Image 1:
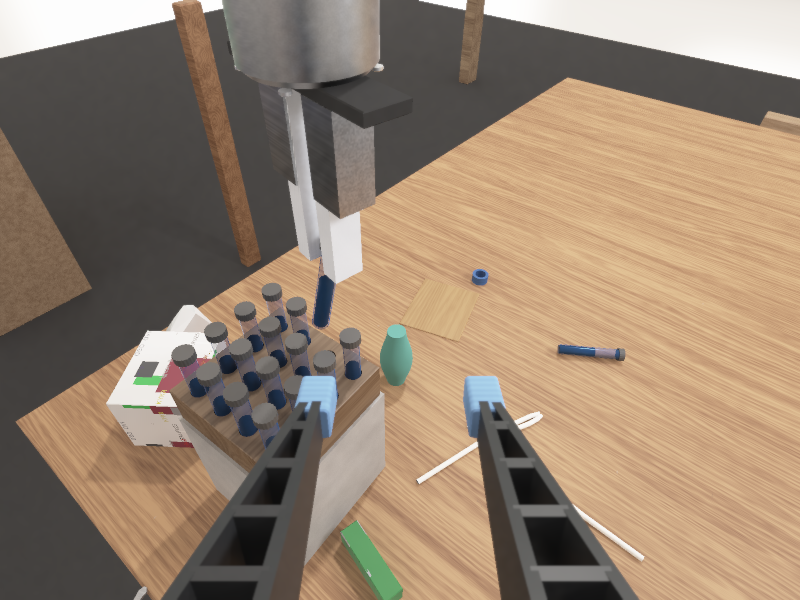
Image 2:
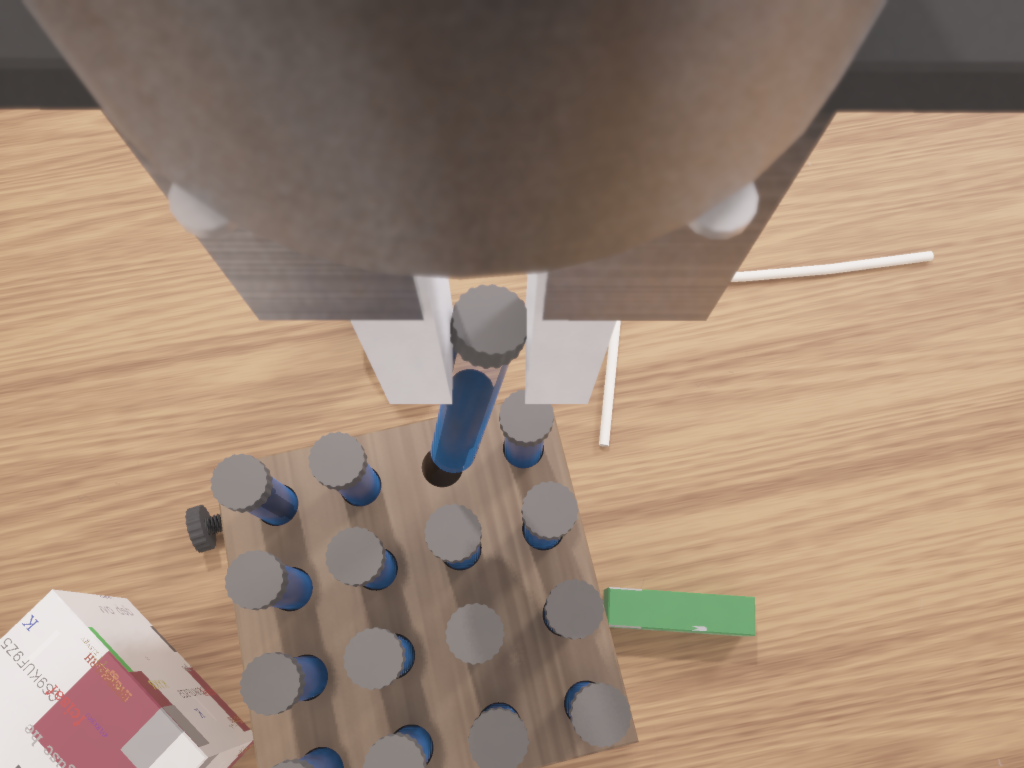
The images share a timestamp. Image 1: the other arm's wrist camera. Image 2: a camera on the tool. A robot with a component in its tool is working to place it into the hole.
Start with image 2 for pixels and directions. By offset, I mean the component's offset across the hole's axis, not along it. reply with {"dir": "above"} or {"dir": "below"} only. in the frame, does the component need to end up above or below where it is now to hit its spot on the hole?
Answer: {"dir": "above"}

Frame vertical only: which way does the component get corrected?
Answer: Toward the top

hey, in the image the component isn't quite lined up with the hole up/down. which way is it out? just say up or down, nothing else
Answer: down

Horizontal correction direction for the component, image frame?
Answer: left

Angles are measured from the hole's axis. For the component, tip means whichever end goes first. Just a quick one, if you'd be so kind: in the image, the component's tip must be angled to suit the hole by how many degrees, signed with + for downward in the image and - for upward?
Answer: -8°

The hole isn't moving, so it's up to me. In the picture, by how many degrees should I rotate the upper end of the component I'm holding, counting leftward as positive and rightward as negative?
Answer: 8°

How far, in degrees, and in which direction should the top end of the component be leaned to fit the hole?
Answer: 8° to the left
